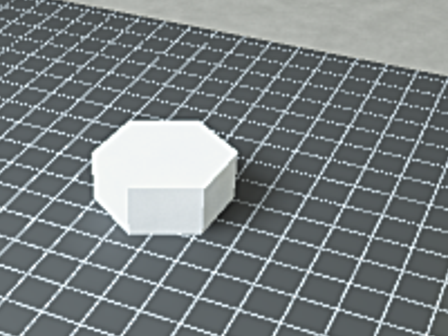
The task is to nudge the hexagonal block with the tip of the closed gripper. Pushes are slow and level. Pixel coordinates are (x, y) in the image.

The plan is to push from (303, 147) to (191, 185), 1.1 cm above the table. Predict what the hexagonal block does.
It slides, and turns clockwise by about 35° (seen from above).
